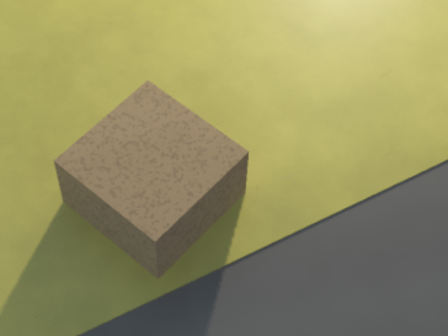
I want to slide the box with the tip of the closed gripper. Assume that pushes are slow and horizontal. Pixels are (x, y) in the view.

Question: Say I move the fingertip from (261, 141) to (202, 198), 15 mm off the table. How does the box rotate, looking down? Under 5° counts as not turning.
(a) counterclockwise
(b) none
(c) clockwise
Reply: c
